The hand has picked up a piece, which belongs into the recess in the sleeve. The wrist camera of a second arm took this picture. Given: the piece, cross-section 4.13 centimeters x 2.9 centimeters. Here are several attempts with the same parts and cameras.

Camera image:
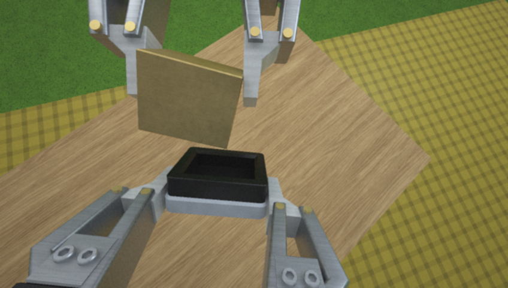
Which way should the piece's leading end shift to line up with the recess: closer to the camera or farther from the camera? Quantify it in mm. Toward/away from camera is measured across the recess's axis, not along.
Farther, 9 mm

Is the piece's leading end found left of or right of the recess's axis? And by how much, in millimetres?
Left, 18 mm

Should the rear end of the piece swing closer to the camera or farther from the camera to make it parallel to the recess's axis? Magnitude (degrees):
Farther, 7.6°
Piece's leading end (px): (192, 128)
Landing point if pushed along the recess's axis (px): (193, 169)

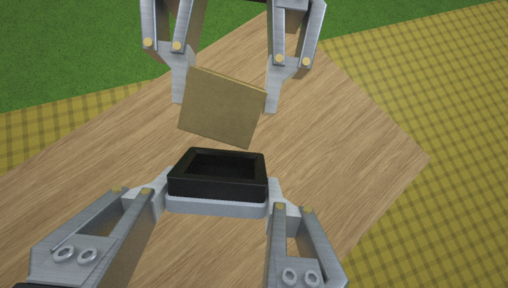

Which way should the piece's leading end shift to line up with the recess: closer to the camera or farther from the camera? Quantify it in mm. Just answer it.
Closer, 5 mm

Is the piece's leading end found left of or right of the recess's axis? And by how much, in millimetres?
Left, 5 mm
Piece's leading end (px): (217, 132)
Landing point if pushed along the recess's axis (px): (216, 159)

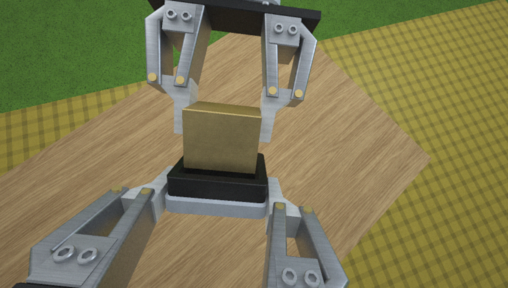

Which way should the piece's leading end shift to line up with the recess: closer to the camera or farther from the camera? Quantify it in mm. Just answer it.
0 mm

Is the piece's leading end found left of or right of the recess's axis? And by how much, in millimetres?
0 mm

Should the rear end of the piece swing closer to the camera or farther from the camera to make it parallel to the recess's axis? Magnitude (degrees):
0.0°
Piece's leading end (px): (223, 160)
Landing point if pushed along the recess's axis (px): (223, 162)

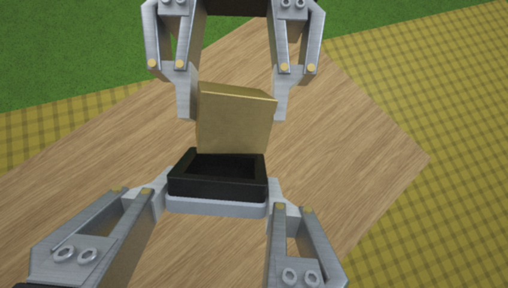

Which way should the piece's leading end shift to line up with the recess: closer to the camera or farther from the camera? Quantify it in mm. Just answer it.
Closer, 4 mm

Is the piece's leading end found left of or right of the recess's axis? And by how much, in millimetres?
Right, 3 mm

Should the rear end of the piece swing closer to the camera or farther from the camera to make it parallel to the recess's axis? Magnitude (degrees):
Farther, 5.1°
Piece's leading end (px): (228, 142)
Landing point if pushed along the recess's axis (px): (227, 160)

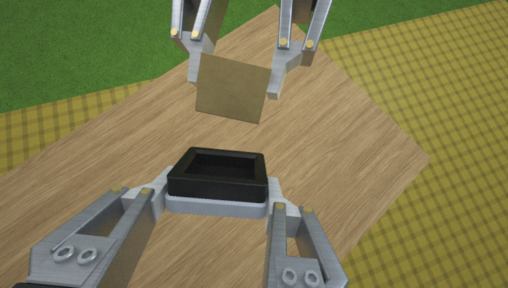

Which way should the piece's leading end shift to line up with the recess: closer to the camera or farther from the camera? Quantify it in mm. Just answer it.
Closer, 21 mm

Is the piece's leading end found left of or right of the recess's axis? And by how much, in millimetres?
Right, 3 mm

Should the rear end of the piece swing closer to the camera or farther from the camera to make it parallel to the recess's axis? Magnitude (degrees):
Farther, 0.9°
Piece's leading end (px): (229, 113)
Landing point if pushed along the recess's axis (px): (227, 150)

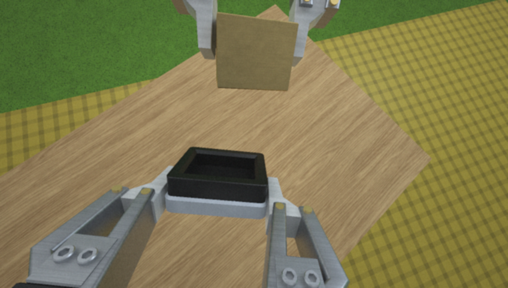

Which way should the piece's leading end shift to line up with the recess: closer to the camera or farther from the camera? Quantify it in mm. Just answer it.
Closer, 14 mm

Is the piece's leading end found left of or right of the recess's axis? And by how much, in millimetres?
Right, 13 mm

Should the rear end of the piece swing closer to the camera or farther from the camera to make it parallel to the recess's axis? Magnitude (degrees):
Farther, 5.7°
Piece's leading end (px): (249, 85)
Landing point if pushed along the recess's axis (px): (242, 155)

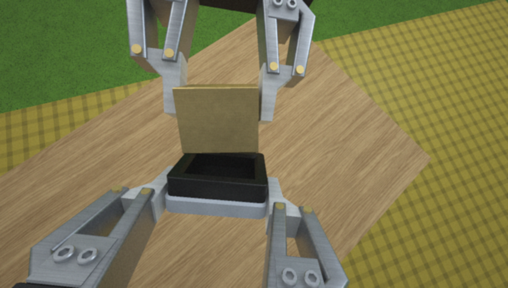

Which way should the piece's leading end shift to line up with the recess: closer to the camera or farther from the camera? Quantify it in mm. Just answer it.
Farther, 3 mm

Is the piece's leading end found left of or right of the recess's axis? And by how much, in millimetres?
0 mm
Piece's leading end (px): (224, 143)
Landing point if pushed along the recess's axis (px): (222, 164)

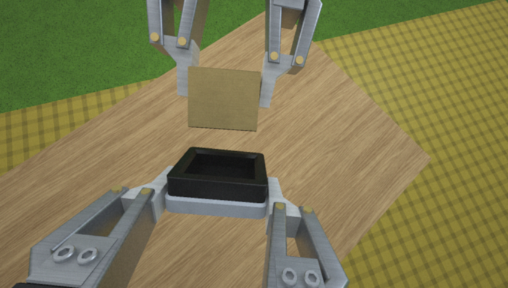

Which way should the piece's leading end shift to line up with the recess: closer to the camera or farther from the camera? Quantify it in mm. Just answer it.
Closer, 12 mm

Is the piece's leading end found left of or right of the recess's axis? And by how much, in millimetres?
0 mm

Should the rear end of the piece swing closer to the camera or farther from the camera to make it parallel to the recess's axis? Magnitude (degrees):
Closer, 9.3°
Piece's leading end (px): (225, 126)
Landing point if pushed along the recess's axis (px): (224, 155)
